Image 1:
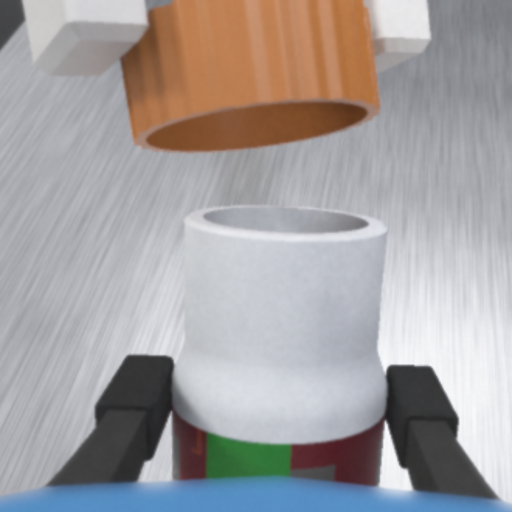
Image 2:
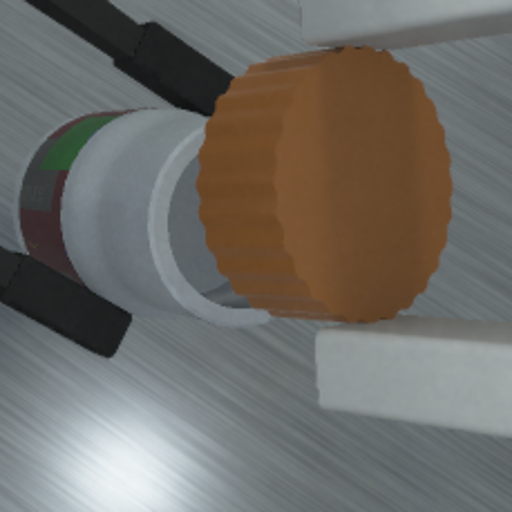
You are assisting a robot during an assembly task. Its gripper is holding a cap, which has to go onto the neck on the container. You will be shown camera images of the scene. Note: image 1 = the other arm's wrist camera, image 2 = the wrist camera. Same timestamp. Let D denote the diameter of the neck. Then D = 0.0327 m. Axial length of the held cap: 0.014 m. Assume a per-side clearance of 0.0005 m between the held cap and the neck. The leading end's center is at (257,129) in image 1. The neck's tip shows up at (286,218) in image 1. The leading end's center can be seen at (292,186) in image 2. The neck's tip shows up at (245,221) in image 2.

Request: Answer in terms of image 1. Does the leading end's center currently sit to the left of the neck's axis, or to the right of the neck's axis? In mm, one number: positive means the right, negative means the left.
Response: -5
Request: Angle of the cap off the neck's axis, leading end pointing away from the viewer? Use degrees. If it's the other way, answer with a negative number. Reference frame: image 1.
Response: -12
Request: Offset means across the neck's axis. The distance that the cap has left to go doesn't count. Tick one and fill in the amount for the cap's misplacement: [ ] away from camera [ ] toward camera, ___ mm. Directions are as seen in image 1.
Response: Toward camera, 3 mm
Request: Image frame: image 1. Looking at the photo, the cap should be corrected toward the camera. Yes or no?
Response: No
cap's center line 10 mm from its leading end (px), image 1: (248,60)
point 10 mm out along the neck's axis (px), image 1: (288,154)
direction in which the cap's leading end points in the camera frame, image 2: [-0.65, 0.05, 0.76]
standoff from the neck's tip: 14 mm
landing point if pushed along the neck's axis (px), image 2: (244,184)
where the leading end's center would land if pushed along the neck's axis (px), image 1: (255,220)
